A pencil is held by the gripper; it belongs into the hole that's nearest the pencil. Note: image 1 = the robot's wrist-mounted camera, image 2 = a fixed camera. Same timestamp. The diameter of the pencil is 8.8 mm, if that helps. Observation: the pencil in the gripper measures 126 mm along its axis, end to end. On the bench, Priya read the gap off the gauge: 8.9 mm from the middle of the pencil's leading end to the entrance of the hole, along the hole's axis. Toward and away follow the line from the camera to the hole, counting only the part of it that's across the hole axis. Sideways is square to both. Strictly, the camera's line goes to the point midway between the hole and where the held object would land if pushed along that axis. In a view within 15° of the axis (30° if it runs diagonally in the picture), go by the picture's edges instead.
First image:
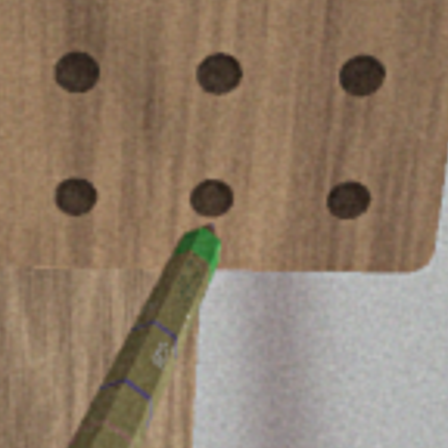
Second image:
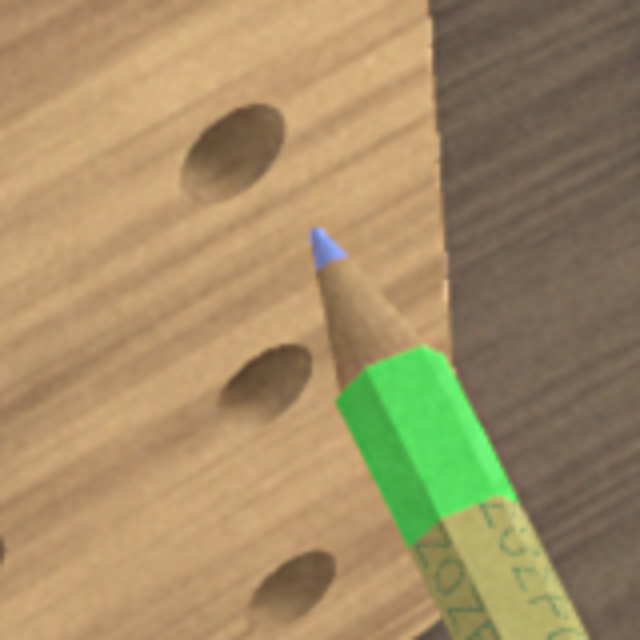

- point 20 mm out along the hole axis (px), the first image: x=223, y=249
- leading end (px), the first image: x=211, y=224
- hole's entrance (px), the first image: x=211, y=198
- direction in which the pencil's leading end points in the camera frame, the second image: [-0.43, -0.83, 0.36]

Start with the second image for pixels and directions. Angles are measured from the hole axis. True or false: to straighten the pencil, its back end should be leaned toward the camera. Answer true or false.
true

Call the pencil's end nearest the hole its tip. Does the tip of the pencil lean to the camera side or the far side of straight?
It leans to the camera side, by 11.9°.
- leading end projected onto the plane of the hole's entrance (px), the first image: x=206, y=203
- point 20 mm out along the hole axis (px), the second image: x=388, y=324

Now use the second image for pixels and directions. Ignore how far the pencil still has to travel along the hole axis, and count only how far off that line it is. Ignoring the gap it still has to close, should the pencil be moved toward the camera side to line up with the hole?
Yes

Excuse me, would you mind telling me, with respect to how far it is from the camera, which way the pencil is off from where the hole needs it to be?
Too far from the camera

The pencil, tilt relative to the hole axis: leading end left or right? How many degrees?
right, 14.8°

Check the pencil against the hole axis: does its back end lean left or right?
left
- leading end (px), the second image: x=314, y=230
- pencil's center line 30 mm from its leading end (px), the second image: x=493, y=586
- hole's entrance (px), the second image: x=233, y=155
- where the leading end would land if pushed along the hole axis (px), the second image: x=246, y=156
